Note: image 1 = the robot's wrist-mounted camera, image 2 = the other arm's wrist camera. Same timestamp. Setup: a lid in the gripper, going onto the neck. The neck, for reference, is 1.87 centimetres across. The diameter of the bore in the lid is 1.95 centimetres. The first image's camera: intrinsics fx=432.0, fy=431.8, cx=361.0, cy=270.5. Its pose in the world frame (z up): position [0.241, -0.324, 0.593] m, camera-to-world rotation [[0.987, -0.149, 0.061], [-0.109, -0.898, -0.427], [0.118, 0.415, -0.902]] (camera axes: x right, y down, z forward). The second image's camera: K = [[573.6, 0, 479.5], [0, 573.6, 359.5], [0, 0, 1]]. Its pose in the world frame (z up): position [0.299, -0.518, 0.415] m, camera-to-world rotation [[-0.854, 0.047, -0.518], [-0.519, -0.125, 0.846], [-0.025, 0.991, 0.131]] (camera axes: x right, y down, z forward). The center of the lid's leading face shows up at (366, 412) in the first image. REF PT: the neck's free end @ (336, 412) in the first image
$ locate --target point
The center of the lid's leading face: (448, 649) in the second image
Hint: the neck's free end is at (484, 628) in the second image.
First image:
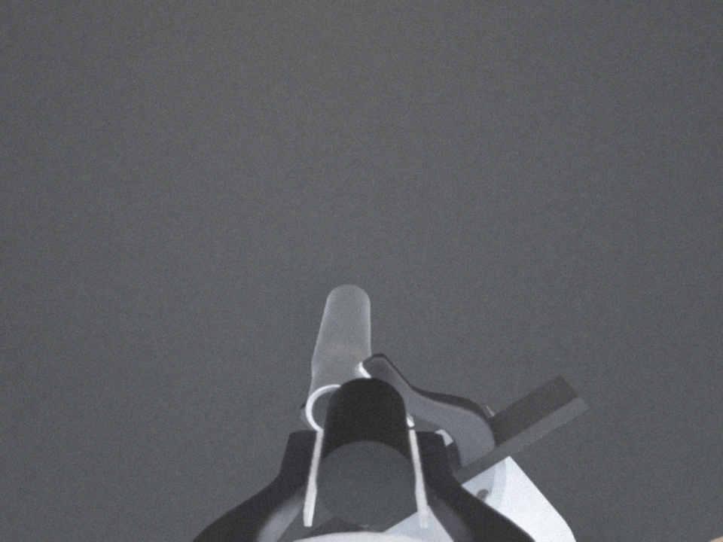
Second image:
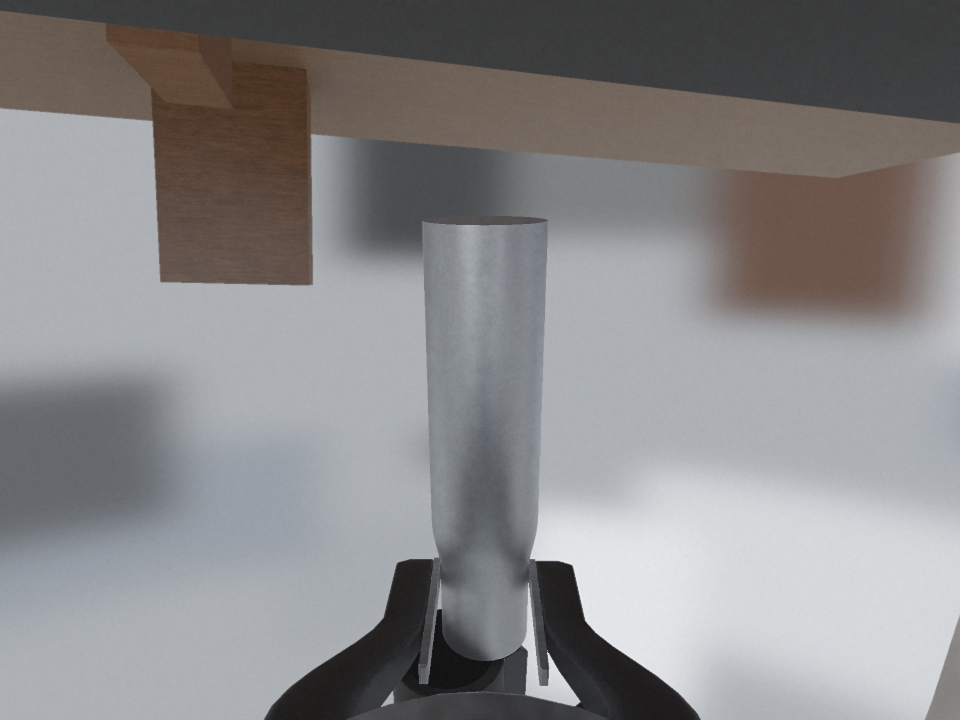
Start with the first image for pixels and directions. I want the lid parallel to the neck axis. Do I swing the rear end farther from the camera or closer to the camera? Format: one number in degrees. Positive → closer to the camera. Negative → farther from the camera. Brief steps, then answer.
Leading end at (366, 412)
20 mm back along its center line: (366, 456)
If it were straight, that would be at (366, 458)
The difference has a component of 2.3 px closer to the camera
At about 3.16 px/mm, that's 2.3 / 3.16 = 0.7 mm
Its rear end leans asin(0.7 / 20) = 2° that way, so its leading end points farther from the camera
Answer: -2
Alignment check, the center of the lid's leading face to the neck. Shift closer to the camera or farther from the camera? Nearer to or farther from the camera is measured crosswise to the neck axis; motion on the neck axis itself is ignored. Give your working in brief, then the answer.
The first image: leading end at (366, 412), neck at (336, 412)
The second image: leading end at (448, 649), neck at (484, 628)
Let g be the gap along the axis, d the offset away from the first image's camera, and s the offset to the right in the first image
s ≈ 9.3 mm
In the first image it looks -1.0 mm out along the axis: 0.58 g + 0.81 d - 0.05 s = -1.0
In the second image it looks -7.7 mm across the axis (right is positive): 0.66 d - 0.75 s = -7.7
Solving: g = 0.6 mm, d = -1.1 mm
Answer: farther
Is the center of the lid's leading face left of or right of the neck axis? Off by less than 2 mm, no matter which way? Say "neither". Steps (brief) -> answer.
Leading end at (366, 412), neck at (336, 412)
Gap along the axis ≈ 0.6 mm
Pushed straight on, it lands at (366, 411)
Its miss has a component of 30.2 px right
Scale that way ≈ 3.26 px/mm
Offset = 30.2 / 3.26 = 9.3 mm
Answer: right
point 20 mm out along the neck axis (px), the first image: (330, 458)
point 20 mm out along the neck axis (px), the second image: (484, 697)
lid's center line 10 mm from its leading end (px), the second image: (448, 684)
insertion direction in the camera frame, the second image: [0.00, -0.95, -0.31]
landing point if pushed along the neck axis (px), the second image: (448, 646)
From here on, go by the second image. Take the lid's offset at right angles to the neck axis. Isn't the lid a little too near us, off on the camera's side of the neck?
Yes
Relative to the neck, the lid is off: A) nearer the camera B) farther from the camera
A
